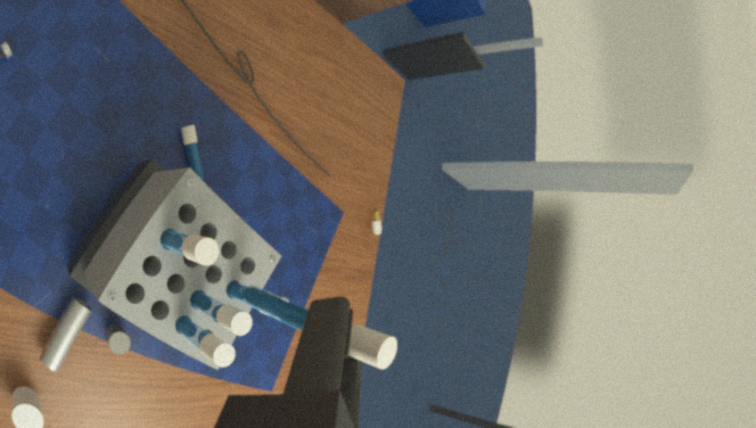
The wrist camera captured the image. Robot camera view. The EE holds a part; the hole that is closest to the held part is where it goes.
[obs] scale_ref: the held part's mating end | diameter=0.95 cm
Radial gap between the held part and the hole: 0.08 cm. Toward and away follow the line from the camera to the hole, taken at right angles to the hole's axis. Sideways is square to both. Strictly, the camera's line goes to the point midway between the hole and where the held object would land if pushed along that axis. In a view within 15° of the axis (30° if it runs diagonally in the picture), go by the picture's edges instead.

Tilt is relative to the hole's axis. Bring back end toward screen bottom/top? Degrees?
Toward screen top, 3°
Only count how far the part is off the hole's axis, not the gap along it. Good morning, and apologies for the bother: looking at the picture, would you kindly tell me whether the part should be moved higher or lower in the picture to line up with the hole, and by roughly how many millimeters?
Higher, by 2.0 mm
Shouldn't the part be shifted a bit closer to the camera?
No
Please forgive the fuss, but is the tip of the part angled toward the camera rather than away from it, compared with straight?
Yes
